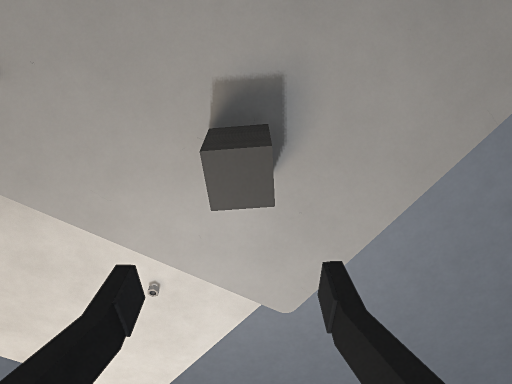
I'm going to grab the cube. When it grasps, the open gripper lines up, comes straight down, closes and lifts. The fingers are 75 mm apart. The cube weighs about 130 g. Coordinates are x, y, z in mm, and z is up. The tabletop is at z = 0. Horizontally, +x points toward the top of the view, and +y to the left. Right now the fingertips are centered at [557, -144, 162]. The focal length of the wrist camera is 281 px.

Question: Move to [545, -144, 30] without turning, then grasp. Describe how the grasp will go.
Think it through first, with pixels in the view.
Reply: Open fingertips: [196, 169] and [285, 168]
Their height above the table: 30 mm
Way in: clear.
The fingers overlap it by 23 mm from their tips.
Width at the pads: 53 mm
Once gripped, the pads press on it head-on.
Weight: about 130 g
Center of mass: [240, 165], 1 mm horizontally from the middle of where it's gripped
The pads can hold that.
Answer: It's held firmly, and lifts cleanly.

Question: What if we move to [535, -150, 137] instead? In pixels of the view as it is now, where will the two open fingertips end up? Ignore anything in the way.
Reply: [177, 272] and [317, 270]

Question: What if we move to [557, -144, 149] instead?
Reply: [150, 260] and [314, 257]

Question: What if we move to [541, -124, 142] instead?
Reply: [120, 273] and [268, 271]

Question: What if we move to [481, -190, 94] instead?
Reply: [252, 281] and [349, 279]
